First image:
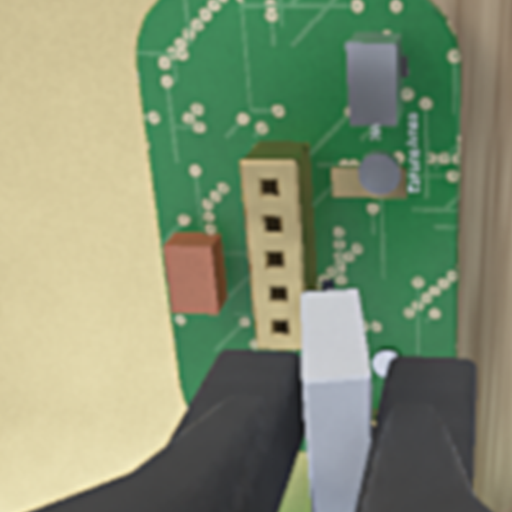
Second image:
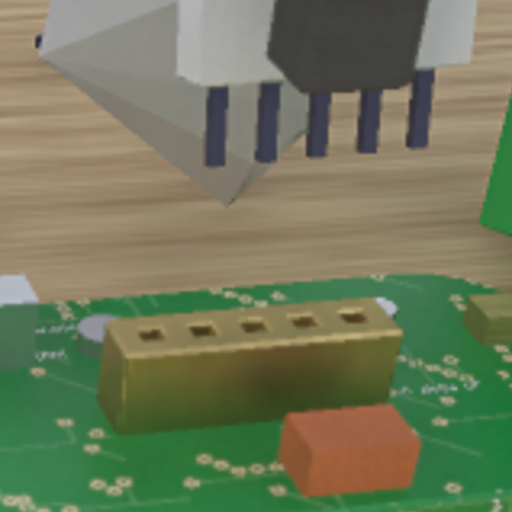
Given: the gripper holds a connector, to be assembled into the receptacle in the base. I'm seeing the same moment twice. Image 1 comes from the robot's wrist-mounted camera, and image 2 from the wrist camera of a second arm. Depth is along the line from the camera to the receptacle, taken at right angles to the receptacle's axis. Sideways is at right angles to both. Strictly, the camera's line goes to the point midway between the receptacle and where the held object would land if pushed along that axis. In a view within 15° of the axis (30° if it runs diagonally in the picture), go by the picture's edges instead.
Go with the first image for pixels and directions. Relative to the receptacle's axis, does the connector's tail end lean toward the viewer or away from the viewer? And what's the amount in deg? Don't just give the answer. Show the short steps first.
Leading end at [331, 360]
20 mm back along its center line: [339, 459]
If it were straight, that would be at [297, 462]
The difference has a component of 16.6 px toward the viewer
At about 8.0 px/mm, that's 16.6 / 8.0 = 2.1 mm
Its tail end leans asin(2.1 / 20) = 6° that way, so its leading end points away from the viewer
=> 6° toward

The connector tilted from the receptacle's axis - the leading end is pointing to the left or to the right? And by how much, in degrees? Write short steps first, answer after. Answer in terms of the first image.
Leading end at [331, 360]
20 mm back along its center line: [339, 459]
If it were straight, that would be at [297, 462]
The difference has a component of 37.3 px to the right
At about 9.8 px/mm, that's 37.3 / 9.8 = 3.8 mm
Its tail end leans asin(3.8 / 20) = 11° that way, so its leading end points to the left
=> 11° left

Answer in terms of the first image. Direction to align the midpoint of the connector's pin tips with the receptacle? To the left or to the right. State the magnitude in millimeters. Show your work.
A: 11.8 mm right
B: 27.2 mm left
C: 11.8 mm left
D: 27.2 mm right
Leading end at [331, 360], receptacle at [275, 260]
Gap along the axis ≈ 12.2 mm
Pushed straight in, it lands at [347, 314]
Its miss has a component of 88.0 px to the right
Scale that way ≈ 7.46 px/mm
Offset = 88.0 / 7.46 = 11.8 mm
=> C

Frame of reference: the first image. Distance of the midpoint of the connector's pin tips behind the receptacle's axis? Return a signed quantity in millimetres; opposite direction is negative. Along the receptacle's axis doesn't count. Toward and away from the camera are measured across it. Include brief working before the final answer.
The first image: leading end at [331, 360], receptacle at [275, 260]
The second image: leading end at [315, 156], receptacle at [254, 324]
Let g be the gap along the axis, d the offset away from the first image's camera, and s the offset to the right in the first image
s ≈ 11.8 mm
In the first image it looks 7.2 mm out along the axis: 0.47 g + 0.88 d - 0.09 s = 7.2
In the second image it looks 16.3 mm out along the axis: 0.89 g + 0.46 s = 16.3
Solving: g = 12.2 mm, d = 2.9 mm
=> 2.9

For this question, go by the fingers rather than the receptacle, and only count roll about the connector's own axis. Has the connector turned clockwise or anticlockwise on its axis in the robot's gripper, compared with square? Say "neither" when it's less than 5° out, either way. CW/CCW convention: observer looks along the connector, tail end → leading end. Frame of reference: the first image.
neither
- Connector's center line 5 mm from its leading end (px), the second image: [319, 102]
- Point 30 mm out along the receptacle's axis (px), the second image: [309, 8]
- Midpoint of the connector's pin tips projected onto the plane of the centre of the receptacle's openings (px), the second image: [294, 272]

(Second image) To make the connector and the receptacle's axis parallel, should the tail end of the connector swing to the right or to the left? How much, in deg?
6° right
